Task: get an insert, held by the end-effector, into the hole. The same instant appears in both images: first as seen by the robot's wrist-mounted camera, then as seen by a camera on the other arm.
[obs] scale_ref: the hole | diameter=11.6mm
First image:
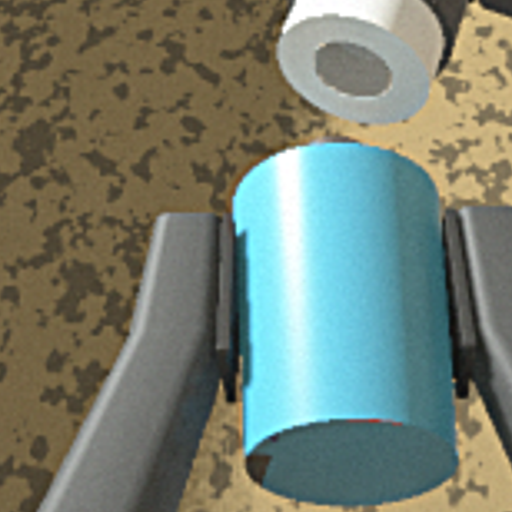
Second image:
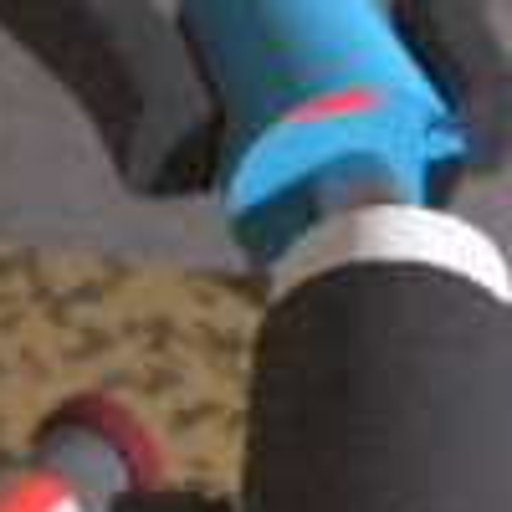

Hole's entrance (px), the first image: x=351, y=71
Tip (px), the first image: x=334, y=156
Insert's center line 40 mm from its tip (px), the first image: x=350, y=458
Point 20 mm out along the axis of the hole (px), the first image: x=309, y=181
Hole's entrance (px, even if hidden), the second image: x=389, y=297
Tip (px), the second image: x=371, y=234
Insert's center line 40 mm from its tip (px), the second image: x=265, y=18
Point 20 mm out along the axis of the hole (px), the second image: x=388, y=168
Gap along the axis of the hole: 13 mm
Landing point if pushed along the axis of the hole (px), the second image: x=371, y=320
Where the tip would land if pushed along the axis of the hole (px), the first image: x=359, y=88
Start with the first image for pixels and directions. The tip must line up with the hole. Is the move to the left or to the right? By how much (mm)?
Left, 2 mm
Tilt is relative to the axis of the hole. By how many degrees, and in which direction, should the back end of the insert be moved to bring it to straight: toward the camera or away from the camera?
4°, away from the camera
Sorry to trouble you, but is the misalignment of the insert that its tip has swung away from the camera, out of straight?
Yes
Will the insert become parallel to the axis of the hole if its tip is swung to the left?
No
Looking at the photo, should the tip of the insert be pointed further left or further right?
It should be pointed further right.
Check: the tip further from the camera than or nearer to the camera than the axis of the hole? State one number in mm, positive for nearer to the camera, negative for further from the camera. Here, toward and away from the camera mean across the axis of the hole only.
-3
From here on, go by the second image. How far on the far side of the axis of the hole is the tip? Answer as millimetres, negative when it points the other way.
+3
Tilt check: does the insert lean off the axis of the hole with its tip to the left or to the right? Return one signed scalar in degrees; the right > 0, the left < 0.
+19
